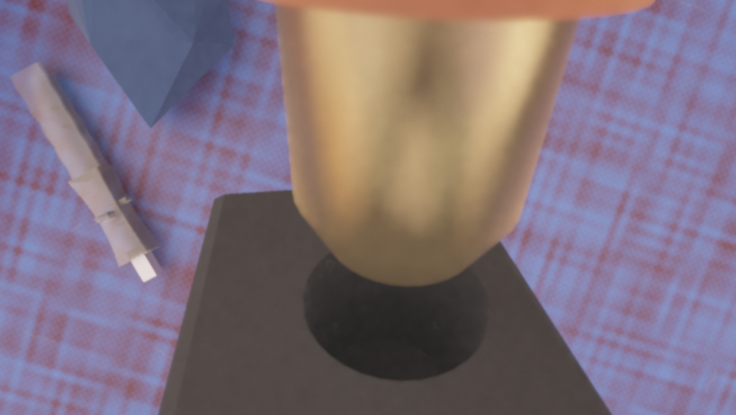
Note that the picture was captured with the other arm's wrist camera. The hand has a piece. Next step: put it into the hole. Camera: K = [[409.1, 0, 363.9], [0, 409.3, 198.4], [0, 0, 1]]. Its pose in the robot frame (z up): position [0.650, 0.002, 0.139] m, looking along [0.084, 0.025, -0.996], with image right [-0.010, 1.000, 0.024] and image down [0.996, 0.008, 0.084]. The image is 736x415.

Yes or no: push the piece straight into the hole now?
Yes. It's lined up and straight, so slide it straight in.
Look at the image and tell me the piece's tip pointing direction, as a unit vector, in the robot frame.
[0.87, 0.00, -0.50]
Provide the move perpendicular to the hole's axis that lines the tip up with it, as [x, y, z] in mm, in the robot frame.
[0.0, 0.0, 0.0]
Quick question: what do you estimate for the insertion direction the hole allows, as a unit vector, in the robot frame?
[0.87, 0.00, -0.50]
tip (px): (401, 230)
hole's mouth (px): (395, 294)
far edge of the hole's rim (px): (400, 235)
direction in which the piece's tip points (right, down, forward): [-0.02, 0.82, 0.57]
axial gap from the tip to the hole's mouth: 10.1 mm
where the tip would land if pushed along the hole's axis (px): (395, 294)
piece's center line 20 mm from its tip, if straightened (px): (419, 35)
